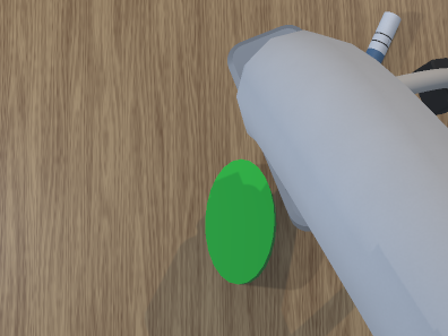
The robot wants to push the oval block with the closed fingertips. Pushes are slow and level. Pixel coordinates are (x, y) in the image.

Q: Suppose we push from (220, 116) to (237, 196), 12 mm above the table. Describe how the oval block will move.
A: It slides along with almost no turn.
